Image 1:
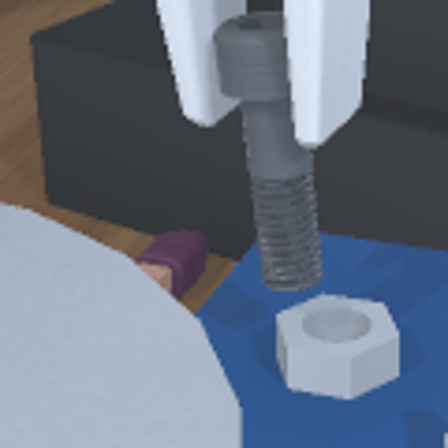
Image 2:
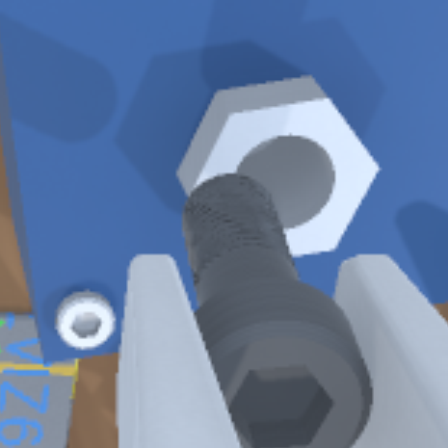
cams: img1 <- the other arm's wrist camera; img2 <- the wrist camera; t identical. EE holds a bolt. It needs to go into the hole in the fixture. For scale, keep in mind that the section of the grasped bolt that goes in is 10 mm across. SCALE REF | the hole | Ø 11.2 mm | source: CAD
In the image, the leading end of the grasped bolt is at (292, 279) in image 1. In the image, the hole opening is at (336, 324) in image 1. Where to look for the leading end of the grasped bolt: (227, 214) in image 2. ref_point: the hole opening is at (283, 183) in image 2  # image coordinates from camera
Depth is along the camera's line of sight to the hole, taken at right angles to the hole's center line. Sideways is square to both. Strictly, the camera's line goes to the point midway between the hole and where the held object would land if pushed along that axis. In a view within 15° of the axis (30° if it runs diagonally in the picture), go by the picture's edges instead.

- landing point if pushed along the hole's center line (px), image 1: (293, 316)
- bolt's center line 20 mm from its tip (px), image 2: (249, 295)
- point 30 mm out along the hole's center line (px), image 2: (359, 303)
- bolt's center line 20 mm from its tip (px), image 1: (279, 161)
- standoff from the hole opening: 6.7 mm
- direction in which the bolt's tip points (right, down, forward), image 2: [0.10, -0.47, 0.88]
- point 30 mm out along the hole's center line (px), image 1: (336, 150)
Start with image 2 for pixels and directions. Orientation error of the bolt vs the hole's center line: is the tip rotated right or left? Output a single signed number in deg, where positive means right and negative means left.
5
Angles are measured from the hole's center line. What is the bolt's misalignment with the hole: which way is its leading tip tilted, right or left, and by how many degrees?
Right, 5 degrees
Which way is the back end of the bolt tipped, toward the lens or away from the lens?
Toward the lens
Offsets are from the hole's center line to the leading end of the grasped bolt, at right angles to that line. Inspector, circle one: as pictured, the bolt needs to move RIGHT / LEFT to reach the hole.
Right
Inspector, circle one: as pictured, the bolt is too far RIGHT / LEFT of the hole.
Left
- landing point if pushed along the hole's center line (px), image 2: (215, 191)
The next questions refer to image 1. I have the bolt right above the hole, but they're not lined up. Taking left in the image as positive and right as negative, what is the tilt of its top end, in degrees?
5°
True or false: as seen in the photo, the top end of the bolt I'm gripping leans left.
True
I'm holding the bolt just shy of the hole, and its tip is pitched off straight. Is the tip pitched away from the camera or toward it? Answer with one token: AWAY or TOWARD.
TOWARD
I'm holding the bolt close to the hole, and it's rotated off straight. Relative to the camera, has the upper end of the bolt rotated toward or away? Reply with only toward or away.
away
